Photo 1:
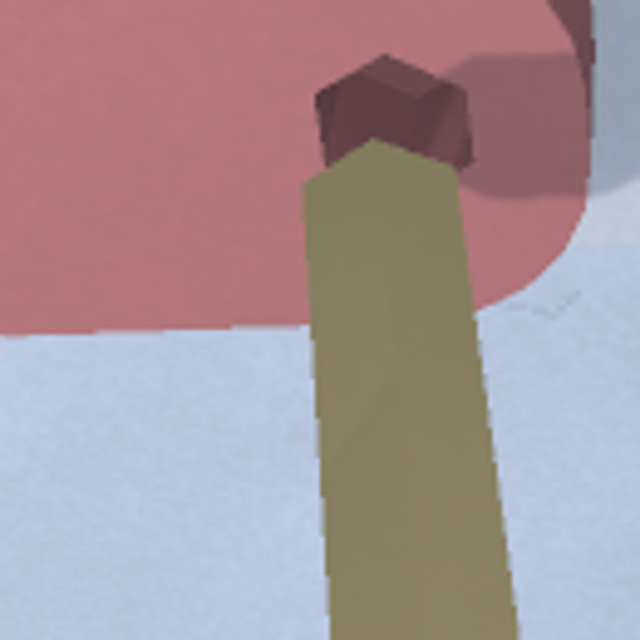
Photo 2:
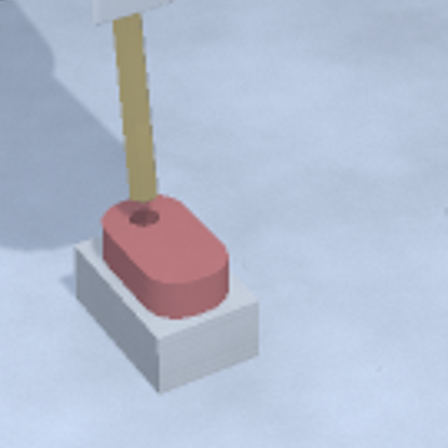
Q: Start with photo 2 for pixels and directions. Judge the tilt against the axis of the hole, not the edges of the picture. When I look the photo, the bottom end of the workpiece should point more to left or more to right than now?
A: left

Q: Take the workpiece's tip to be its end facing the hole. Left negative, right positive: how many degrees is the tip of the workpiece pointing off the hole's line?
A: 3.4°

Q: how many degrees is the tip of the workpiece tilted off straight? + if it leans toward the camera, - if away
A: +6.5°
